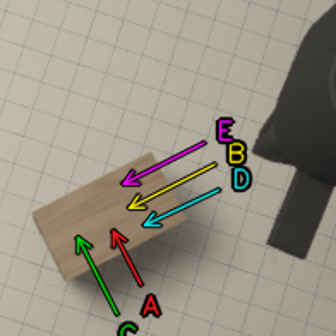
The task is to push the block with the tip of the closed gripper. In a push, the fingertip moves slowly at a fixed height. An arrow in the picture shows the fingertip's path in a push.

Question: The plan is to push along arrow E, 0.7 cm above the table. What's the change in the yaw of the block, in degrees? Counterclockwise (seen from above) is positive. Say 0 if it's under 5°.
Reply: 15

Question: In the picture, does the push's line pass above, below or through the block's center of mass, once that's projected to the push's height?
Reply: Above it

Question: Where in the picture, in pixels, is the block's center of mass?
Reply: [105, 219]

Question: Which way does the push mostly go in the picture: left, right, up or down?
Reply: left

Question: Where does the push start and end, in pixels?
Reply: From [204, 142] to [123, 183]
